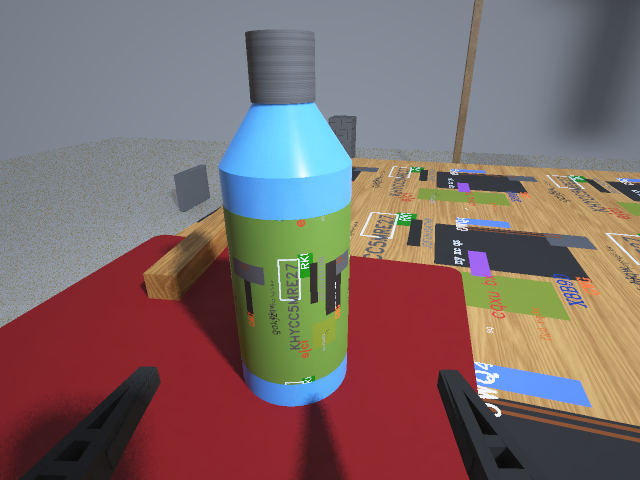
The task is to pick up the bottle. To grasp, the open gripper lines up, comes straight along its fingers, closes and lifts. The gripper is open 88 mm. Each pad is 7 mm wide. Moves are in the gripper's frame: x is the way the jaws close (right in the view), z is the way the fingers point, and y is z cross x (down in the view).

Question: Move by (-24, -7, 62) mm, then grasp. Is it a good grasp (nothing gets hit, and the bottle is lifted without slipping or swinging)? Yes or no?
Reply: No

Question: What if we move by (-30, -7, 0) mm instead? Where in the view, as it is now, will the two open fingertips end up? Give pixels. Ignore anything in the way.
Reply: (59, 355) and (342, 358)

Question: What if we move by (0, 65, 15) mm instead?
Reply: (202, 464) and (409, 467)

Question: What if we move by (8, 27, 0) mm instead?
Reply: (195, 434) and (451, 437)

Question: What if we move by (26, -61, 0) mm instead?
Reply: (217, 190) and (575, 190)

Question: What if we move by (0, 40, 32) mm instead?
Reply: (206, 389) and (407, 391)

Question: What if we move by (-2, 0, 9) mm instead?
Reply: (164, 354) and (424, 356)

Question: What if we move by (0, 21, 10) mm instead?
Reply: (180, 398) and (423, 401)
